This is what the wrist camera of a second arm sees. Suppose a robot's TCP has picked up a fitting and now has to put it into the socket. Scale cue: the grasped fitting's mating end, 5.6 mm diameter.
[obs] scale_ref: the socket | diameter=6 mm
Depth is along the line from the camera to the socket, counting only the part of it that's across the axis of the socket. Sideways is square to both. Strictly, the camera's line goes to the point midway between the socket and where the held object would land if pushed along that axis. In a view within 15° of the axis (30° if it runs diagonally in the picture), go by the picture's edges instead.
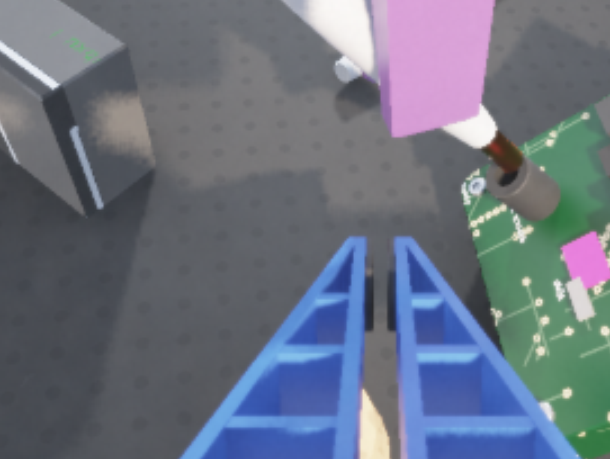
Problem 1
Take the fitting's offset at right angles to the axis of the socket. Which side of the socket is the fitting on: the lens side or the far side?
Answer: the lens side
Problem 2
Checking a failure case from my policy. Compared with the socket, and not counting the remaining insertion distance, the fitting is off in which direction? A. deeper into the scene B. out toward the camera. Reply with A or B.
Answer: B
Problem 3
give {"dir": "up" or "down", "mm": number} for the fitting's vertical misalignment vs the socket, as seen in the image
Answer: {"dir": "up", "mm": 3}
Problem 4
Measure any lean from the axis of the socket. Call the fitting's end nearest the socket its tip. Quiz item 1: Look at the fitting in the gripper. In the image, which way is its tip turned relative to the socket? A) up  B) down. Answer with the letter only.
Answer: B
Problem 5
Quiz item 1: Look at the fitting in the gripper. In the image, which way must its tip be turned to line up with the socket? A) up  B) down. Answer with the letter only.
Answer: A
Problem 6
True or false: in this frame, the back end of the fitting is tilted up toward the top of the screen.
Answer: True
